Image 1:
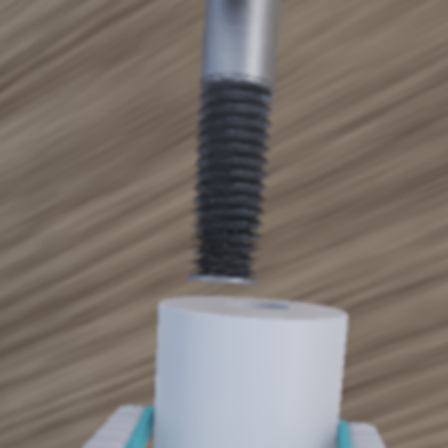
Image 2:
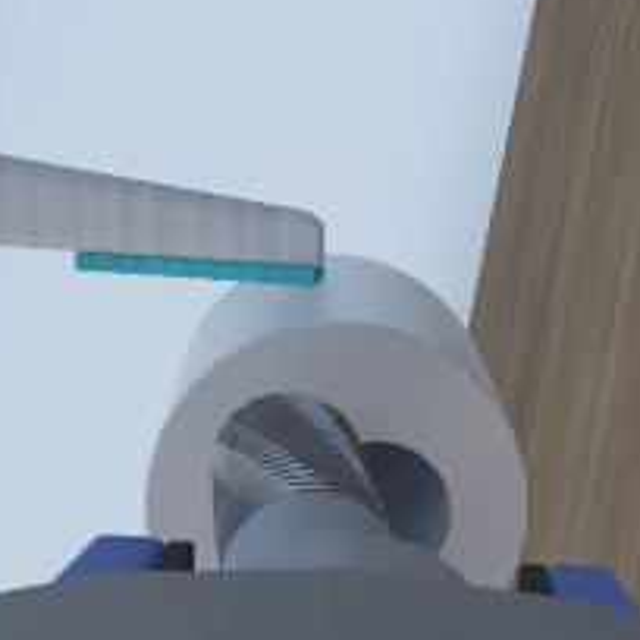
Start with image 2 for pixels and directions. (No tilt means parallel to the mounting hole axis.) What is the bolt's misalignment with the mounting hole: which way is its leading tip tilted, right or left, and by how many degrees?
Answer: Left, 4 degrees

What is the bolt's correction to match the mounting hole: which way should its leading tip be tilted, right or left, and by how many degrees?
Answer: Right, 4 degrees

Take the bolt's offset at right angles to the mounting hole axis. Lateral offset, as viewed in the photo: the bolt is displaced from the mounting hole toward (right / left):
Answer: Left

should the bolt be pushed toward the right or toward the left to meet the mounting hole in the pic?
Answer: toward the right

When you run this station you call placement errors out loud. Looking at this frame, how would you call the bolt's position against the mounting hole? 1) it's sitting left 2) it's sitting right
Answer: 1

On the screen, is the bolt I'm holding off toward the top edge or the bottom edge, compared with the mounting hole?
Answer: top

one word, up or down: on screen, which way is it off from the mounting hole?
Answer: up

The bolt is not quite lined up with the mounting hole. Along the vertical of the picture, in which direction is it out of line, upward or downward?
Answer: Upward
